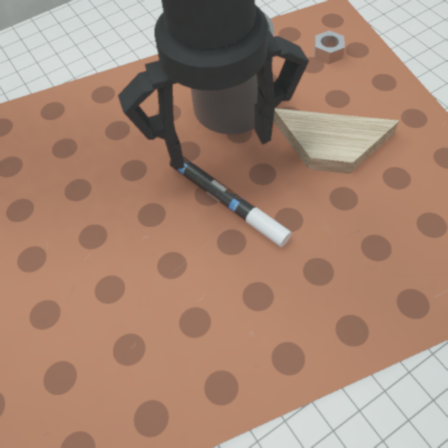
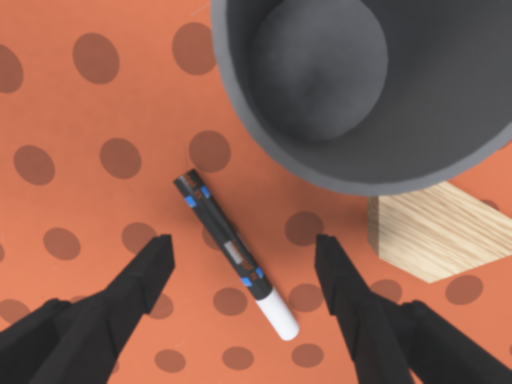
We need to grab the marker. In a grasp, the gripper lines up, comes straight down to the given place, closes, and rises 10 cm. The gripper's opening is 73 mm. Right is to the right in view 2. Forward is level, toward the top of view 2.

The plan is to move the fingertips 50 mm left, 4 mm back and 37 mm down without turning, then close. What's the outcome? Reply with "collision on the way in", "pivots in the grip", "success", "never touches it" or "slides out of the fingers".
collision on the way in
